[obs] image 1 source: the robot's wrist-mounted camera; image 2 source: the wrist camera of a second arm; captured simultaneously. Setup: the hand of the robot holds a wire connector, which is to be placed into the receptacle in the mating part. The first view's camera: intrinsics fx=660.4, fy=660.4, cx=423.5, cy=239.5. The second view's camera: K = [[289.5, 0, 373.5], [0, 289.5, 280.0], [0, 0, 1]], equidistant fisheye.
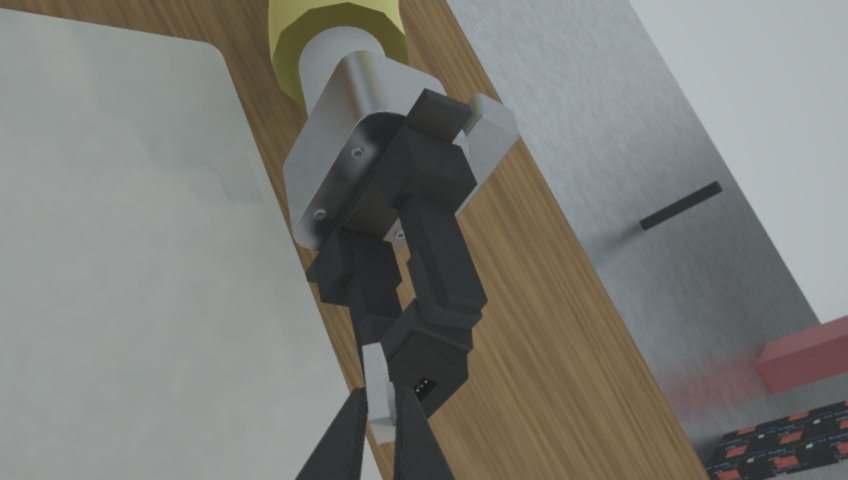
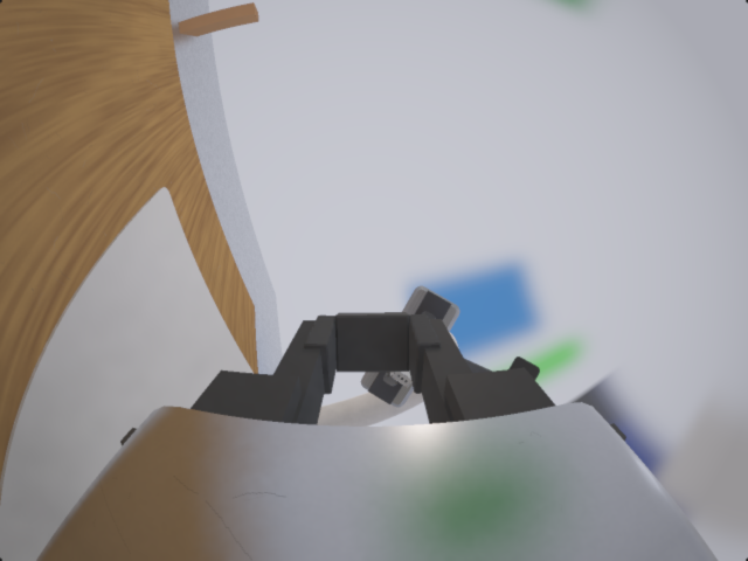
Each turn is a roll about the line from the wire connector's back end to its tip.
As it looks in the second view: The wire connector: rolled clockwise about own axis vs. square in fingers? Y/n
Yes

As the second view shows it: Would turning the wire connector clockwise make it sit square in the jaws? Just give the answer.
No

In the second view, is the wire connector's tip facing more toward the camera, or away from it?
Toward

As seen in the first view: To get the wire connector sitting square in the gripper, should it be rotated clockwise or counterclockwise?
Clockwise

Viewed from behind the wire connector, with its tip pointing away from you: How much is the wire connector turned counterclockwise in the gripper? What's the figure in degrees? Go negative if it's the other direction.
8
